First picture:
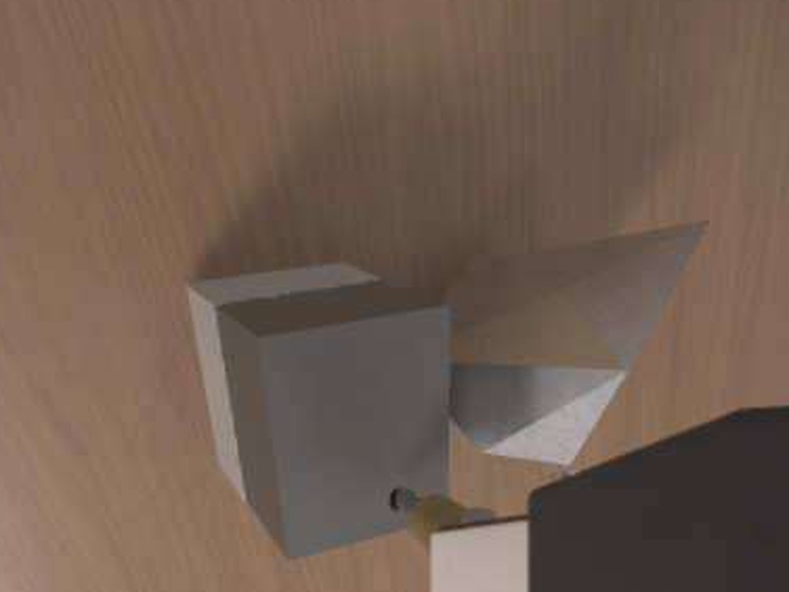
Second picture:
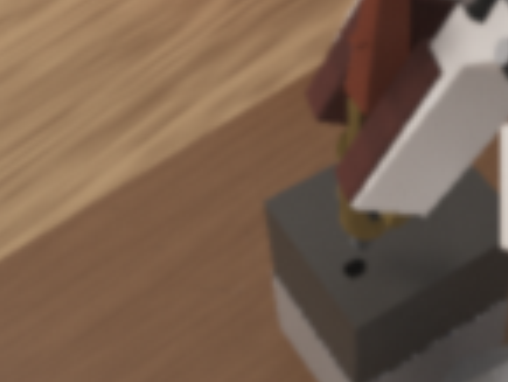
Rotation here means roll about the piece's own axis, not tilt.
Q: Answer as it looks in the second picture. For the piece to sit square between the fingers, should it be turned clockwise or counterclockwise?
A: Clockwise
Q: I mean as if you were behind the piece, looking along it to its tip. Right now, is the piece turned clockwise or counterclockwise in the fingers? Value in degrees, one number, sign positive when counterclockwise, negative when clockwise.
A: +15
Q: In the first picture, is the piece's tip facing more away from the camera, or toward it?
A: Away
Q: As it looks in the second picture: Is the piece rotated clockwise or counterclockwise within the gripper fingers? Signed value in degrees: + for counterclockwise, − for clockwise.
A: +15
